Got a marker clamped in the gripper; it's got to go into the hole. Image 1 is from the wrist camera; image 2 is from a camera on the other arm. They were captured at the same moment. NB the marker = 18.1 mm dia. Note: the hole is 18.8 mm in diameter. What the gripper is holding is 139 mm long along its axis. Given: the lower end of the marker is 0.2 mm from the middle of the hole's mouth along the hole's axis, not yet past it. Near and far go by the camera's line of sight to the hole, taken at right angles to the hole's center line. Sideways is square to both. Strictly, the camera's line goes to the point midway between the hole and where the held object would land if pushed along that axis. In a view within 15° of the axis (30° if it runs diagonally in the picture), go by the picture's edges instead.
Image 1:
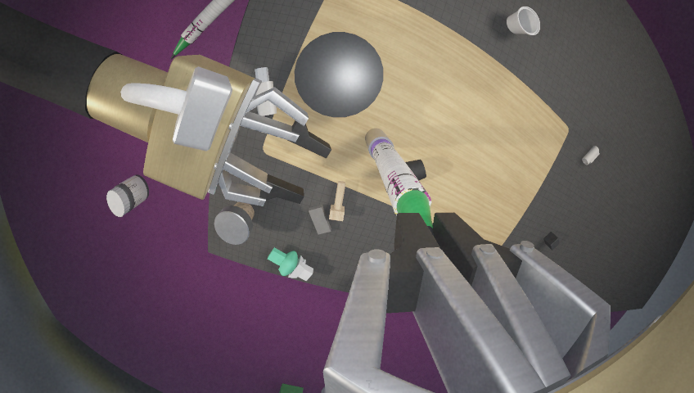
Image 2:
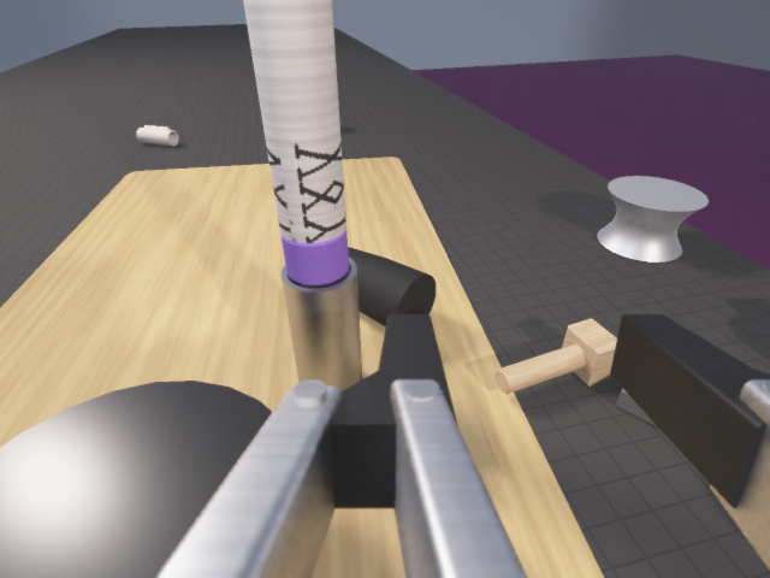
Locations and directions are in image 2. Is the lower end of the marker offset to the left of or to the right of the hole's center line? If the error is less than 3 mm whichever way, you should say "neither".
neither
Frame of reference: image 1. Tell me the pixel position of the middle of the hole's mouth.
x=381, y=149
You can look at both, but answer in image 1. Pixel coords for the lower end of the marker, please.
x=381, y=149
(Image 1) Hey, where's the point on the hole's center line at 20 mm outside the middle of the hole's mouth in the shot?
x=384, y=155
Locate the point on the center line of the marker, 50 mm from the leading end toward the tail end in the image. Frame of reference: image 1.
x=391, y=166
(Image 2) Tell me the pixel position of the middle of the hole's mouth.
x=319, y=270
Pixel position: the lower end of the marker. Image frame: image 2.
x=318, y=270
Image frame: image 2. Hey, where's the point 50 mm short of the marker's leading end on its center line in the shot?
x=297, y=84
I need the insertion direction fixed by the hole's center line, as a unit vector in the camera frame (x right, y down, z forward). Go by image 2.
[0.01, 0.82, 0.57]
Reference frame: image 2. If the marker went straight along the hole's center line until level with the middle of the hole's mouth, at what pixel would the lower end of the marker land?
x=318, y=270
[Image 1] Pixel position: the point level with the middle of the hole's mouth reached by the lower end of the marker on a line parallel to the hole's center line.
x=381, y=149
